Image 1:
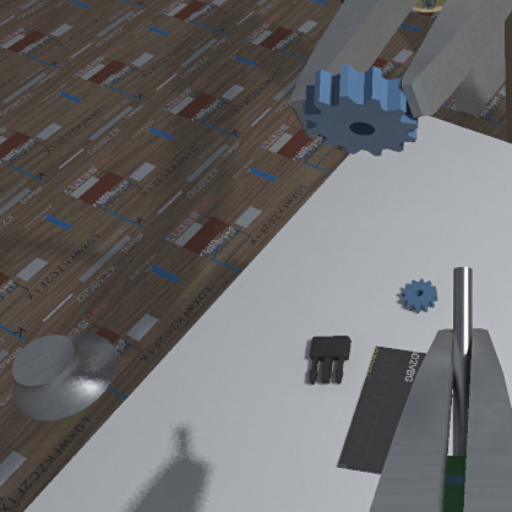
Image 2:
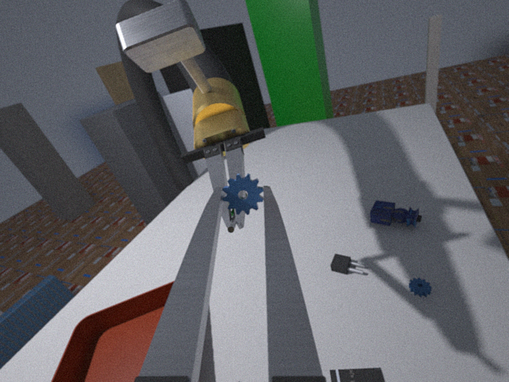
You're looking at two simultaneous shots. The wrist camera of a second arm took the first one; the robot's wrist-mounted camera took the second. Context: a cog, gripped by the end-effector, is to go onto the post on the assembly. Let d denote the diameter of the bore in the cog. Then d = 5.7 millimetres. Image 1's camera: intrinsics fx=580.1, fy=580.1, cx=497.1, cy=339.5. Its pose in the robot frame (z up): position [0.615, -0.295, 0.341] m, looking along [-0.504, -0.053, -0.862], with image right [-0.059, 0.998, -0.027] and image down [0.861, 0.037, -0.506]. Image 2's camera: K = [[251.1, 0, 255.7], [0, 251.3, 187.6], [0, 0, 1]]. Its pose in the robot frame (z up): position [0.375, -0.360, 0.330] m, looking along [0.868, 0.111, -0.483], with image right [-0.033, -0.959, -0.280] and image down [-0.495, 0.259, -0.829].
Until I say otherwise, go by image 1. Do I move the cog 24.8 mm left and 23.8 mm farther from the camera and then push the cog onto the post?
Not yet. That move goes the wrong way. Shift the cog 24.8 mm right and 23.8 mm farther from the camera. Then guide it straight on.
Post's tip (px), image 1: (463, 269)
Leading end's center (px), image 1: (362, 128)
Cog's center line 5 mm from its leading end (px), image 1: (362, 108)
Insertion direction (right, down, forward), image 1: [0.01, 0.98, -0.17]
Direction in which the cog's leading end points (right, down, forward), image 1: [0.01, 0.98, -0.17]
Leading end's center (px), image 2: (243, 192)
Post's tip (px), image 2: (230, 229)
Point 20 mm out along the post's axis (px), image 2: (227, 239)
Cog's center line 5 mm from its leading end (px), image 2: (243, 194)
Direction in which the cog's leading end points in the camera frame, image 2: [0.01, -0.16, 0.99]
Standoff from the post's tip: 24.8 mm
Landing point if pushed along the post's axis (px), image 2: (245, 186)
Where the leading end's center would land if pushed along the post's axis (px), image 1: (358, 234)
